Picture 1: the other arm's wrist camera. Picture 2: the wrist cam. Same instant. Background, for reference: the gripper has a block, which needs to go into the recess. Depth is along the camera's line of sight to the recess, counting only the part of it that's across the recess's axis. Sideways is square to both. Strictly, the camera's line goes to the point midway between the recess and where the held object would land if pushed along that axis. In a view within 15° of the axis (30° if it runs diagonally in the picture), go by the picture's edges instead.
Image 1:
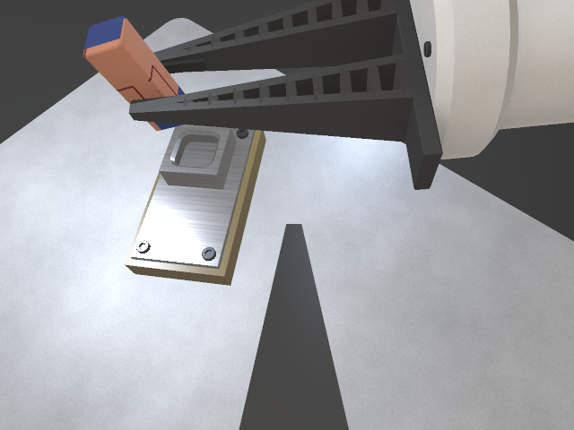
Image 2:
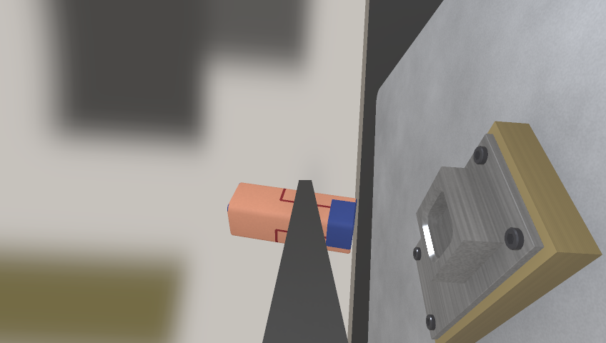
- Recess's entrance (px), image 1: [195, 148]
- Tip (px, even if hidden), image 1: [172, 114]
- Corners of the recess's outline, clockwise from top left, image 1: [182, 131], [218, 133], [209, 165], [171, 163]
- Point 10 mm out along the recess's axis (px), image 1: [189, 135]
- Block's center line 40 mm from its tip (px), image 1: [114, 47]
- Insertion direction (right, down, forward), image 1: [0.12, 0.49, 0.87]
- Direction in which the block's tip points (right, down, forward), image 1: [0.29, 0.41, 0.86]
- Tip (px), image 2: [353, 226]
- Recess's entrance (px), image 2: [435, 224]
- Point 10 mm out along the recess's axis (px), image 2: [409, 223]
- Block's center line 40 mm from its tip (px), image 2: [249, 210]
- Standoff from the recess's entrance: 29.7 mm
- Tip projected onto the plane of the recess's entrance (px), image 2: [432, 230]
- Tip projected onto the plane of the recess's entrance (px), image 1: [193, 154]
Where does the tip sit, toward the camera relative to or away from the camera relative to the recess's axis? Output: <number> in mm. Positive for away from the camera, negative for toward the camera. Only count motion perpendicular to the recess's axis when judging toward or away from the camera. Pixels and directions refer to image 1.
-3.3
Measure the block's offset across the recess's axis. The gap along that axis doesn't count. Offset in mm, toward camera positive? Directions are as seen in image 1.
3.3 mm
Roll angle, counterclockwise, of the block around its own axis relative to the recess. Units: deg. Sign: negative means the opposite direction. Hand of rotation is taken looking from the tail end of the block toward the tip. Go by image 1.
11.3
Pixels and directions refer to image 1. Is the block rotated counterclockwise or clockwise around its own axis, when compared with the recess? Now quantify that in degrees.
Counterclockwise, 11.3°
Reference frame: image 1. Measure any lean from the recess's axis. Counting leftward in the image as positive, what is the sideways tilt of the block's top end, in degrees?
10.8°
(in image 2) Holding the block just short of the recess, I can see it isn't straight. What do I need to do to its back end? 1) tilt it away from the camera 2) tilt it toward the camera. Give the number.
2
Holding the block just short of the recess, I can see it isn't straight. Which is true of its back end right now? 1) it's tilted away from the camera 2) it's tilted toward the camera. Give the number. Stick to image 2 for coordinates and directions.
1
